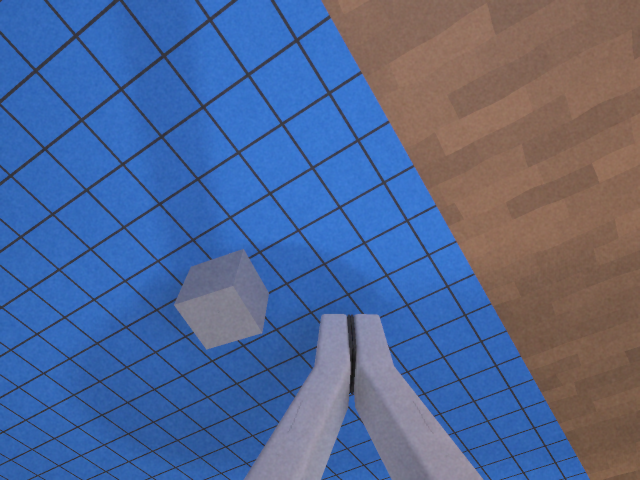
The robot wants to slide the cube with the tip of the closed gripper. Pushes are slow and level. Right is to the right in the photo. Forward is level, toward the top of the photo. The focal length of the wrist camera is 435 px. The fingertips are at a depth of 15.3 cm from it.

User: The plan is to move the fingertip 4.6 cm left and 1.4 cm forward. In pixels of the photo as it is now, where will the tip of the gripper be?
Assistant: (214, 305)

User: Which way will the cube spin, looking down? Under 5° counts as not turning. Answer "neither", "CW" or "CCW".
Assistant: CW

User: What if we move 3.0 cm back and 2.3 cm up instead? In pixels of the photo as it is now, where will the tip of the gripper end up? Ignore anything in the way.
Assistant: (349, 449)

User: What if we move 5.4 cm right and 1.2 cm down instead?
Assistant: (490, 315)

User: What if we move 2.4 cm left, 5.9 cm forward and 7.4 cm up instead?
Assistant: (213, 410)

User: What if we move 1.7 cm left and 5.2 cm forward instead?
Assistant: (296, 203)
